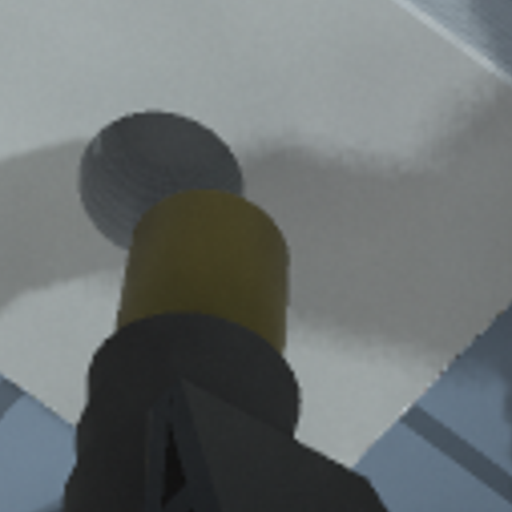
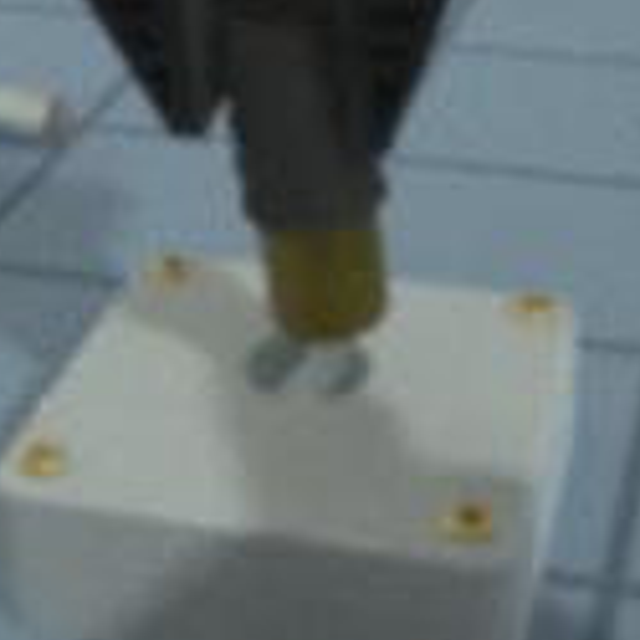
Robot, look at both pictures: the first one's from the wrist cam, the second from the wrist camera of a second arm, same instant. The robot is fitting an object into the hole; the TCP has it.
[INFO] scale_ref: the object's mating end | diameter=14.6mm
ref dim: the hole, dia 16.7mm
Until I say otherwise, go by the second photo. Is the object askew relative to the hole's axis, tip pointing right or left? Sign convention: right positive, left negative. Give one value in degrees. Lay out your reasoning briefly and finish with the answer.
Tip at (331, 312)
30 mm back along its center line: (298, 89)
If it were straight, that would be at (329, 81)
The difference has a component of 31.1 px left
At about 8.79 px/mm, that's 31.1 / 8.79 = 3.5 mm
Its rear end leans asin(3.5 / 30) = 7° that way, so its tip points right
So: 7
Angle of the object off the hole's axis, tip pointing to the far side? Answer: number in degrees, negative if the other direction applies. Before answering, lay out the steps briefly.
If it were straight, the object would be seen about 61° from end-on
It's seen about 57° from end-on
Its rear end leans 61 - 57 = 4° to the near side, so its tip points to the far side
So: 4
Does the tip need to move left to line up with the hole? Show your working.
Tip at (331, 312), hole at (306, 365)
Gap along the axis ≈ 10.5 mm
Pushed straight in, it lands at (331, 387)
Its miss has a component of 24.7 px right
Scale that way ≈ 8.11 px/mm
Offset = 24.7 / 8.11 = 3.0 mm
So: yes
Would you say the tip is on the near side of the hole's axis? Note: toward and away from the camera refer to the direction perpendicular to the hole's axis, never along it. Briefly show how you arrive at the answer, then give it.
The second photo: tip at (331, 312), hole at (306, 365)
The first photo: tip at (210, 249), hole at (160, 186)
Let g be the gap along the axis, d the offset away from the second photo's camera, and s the offset to the right in the second photo
s ≈ 3.0 mm
In the second photo it looks 6.3 mm out along the axis: 0.86 g + 0.51 d = 6.3
In the first photo it looks 5.7 mm across the axis (right is positive): -0.98 d + 0.18 s = 5.7
Solving: g = 10.4 mm, d = -5.3 mm
So: yes
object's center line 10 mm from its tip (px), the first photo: (200, 336)
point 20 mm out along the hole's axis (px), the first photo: (129, 322)
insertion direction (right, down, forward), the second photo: [0.02, 0.93, 0.37]
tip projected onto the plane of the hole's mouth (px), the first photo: (220, 183)
